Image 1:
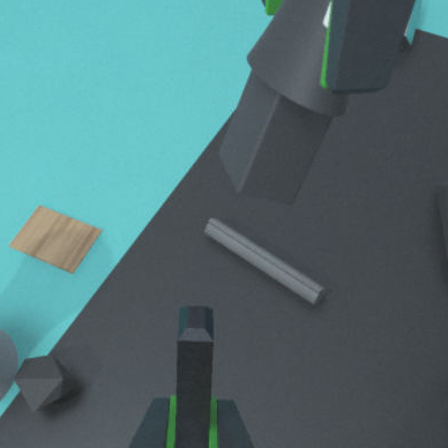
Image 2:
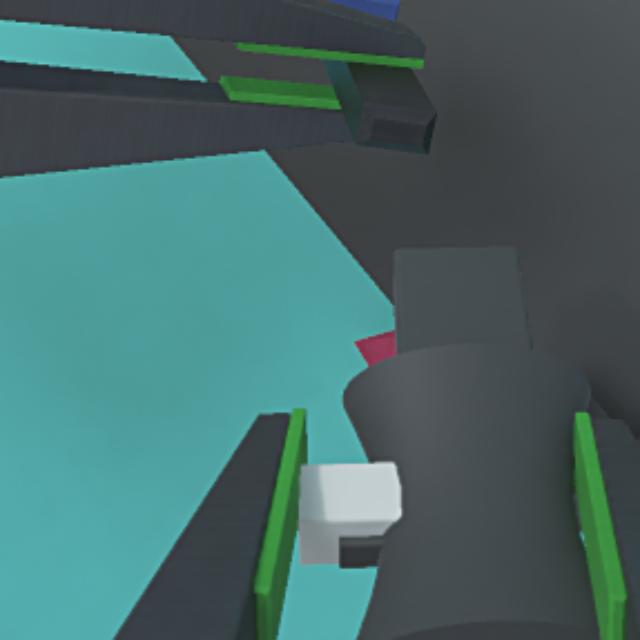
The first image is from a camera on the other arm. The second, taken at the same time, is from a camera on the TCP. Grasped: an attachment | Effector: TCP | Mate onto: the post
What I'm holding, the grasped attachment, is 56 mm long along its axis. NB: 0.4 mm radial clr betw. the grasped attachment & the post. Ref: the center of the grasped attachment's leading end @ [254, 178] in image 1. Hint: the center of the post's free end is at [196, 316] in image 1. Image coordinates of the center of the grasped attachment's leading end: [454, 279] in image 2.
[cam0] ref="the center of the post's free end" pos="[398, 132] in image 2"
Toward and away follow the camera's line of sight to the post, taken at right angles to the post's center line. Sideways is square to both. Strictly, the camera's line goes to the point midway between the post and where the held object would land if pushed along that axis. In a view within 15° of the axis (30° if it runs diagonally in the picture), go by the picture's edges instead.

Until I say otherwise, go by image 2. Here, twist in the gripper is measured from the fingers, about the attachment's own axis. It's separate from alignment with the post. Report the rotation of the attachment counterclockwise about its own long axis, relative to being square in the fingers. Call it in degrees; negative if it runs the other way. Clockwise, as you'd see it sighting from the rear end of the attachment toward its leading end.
-0.6
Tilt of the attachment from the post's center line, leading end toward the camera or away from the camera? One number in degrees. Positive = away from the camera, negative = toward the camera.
-12.5
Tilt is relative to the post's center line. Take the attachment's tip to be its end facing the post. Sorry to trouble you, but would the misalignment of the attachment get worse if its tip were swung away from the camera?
No
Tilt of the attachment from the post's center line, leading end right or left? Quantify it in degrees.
right, 13.3 deg
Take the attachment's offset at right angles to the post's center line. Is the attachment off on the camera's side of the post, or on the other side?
the other side
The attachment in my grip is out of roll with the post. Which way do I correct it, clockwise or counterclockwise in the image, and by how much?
Clockwise, by 13.2°.
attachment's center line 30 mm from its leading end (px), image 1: [316, 32]
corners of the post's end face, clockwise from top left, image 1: [188, 305], [205, 306], [204, 328], [186, 327]
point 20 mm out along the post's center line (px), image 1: [199, 225]
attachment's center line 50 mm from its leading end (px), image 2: [488, 618]
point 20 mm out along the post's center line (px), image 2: [422, 181]
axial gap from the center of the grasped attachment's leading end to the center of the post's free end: 28.0 mm
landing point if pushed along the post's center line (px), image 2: [417, 199]
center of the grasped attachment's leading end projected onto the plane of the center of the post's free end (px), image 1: [246, 304]
